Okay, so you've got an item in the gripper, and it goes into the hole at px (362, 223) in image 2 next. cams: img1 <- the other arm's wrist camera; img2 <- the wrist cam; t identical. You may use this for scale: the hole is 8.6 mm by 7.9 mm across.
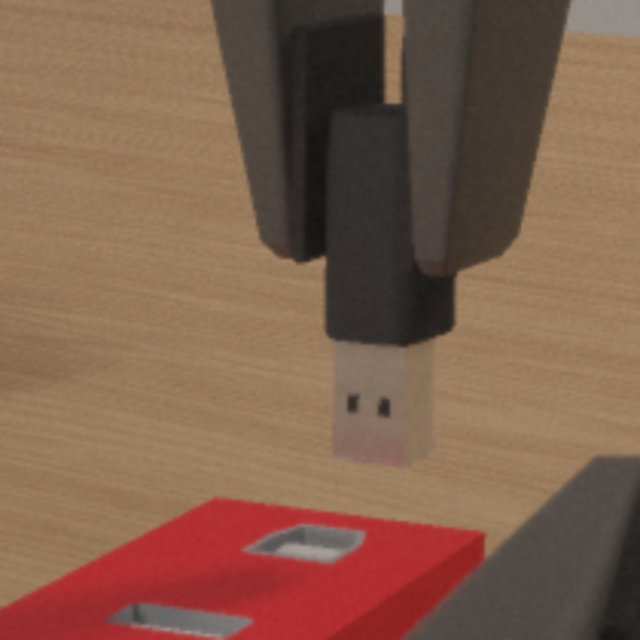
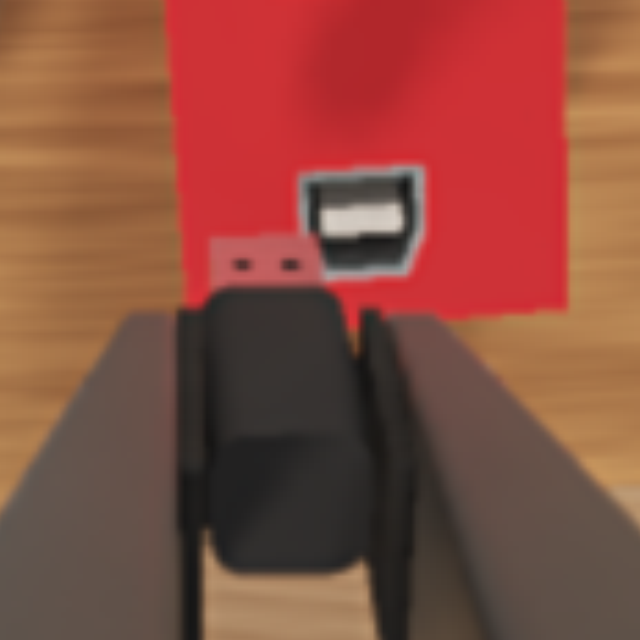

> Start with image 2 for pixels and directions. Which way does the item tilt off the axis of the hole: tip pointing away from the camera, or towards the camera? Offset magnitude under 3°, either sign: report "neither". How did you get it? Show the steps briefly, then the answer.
If it were straight, the item would be seen about 23° from end-on
It's seen about 25° from end-on
Its rear end leans 25 - 23 = 2° away from the camera, so its tip points towards the camera
So: neither
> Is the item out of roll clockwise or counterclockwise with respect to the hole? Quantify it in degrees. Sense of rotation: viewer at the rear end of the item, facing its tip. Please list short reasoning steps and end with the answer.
Across its tip, its midline runs from [208, 279] to [314, 277]
Matched to the hole, that would run from [208, 282] to [314, 274]
So it's rolled about 4° clockwise
So: clockwise, 4°
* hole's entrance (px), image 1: [311, 542]
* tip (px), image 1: [388, 455]
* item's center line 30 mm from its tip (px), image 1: [393, 151]
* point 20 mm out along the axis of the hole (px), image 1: [312, 345]
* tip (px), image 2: [261, 278]
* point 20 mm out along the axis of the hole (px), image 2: [385, 324]
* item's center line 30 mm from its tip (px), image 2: [287, 474]
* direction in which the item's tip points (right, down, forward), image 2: [-0.02, -0.23, 0.97]
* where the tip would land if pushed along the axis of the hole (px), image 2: [257, 231]
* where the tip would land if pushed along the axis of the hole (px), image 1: [387, 552]
